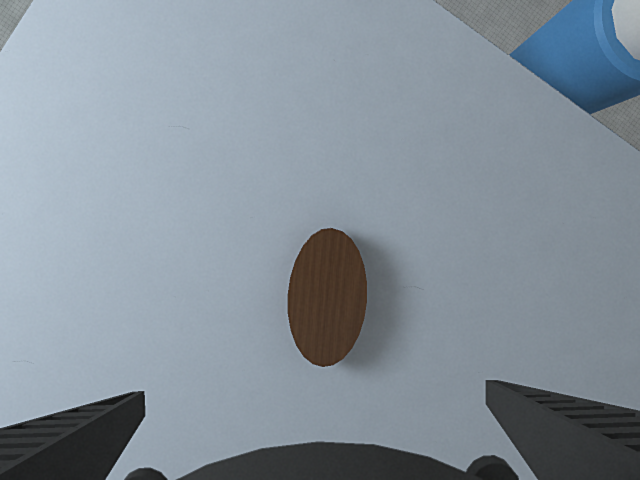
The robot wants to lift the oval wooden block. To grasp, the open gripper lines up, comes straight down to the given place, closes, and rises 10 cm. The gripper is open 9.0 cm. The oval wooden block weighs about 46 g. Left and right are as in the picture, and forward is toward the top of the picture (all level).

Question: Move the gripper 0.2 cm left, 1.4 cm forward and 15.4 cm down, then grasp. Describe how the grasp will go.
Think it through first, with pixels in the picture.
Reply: Open fingertips: (247, 270) and (376, 267)
Their height above the table: 0.8 cm
Way in: clear.
The fingers overlap it by 1.2 cm from their tips.
Width at the pads: 5.0 cm
Once gripped, the pads press on it about 15° from head-on.
Weight: about 46 g
Center of mass: (326, 295), 1.8 cm horizontally from the middle of where it's gripped
The pads can hold that.
Answer: It's held firmly, and lifts cleanly.

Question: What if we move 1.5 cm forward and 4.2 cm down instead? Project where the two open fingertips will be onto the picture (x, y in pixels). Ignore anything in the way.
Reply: (196, 308) and (433, 301)

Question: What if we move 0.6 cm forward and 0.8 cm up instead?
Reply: (128, 396) and (502, 384)
